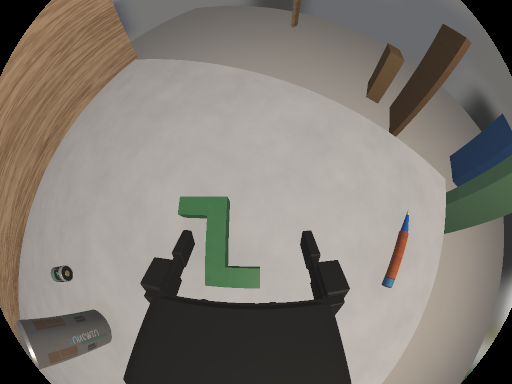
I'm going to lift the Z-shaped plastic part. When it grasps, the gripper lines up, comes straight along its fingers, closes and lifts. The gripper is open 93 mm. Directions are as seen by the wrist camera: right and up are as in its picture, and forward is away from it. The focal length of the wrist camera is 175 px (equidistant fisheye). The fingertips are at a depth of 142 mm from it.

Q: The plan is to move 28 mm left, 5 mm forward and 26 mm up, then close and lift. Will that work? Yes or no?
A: No

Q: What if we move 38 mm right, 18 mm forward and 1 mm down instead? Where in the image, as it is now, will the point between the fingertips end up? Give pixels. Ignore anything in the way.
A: (287, 235)

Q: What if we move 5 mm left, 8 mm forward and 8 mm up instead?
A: (240, 228)
